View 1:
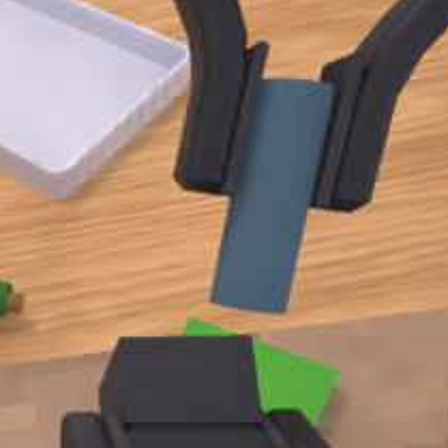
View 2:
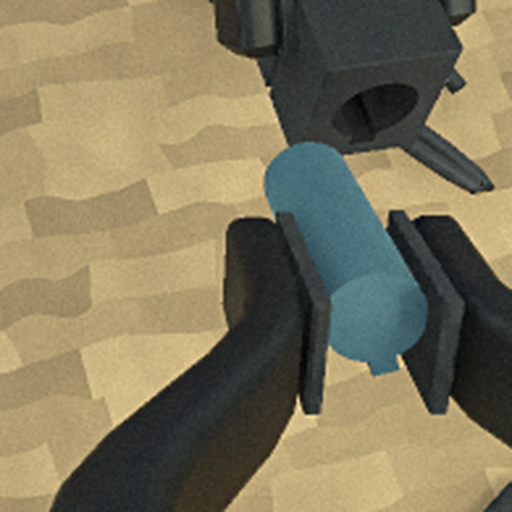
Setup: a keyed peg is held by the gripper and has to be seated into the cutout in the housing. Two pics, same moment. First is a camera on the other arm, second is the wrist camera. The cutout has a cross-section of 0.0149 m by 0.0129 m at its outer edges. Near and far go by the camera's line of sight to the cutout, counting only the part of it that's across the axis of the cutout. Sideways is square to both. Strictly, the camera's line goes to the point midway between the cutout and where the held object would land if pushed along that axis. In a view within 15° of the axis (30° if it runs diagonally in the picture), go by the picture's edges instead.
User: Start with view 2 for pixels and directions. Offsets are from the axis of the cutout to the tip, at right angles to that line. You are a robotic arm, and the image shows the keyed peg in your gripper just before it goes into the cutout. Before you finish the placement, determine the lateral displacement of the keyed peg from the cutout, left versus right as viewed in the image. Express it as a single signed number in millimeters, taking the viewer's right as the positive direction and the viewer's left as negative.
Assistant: -12.7 mm
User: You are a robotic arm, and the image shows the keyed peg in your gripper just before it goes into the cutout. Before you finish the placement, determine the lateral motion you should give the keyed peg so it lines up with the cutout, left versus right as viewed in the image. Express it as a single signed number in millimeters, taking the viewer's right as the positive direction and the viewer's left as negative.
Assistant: +12.7 mm
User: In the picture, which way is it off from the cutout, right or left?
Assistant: left
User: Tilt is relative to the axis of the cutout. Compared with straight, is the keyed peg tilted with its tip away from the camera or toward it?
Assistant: It's tilted with its tip away from the camera.
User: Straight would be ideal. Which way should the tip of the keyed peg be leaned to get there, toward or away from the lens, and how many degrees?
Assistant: Toward the lens, 32°
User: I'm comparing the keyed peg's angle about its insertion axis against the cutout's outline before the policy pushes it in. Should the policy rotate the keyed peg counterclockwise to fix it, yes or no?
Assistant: No.
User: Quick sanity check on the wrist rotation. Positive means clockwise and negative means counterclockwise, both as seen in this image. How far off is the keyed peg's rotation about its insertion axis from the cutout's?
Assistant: -15°
